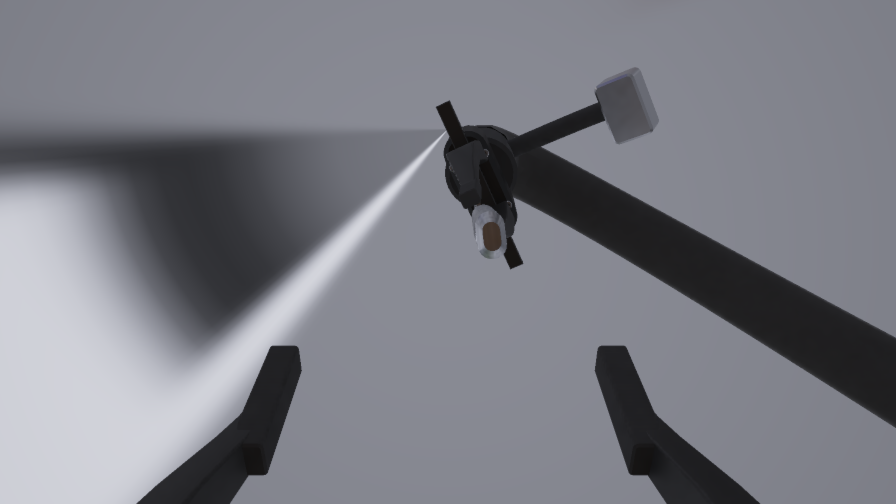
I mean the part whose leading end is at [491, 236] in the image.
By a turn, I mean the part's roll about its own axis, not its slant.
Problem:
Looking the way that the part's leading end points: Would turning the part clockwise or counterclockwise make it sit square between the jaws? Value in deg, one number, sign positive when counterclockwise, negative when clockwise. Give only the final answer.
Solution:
-18
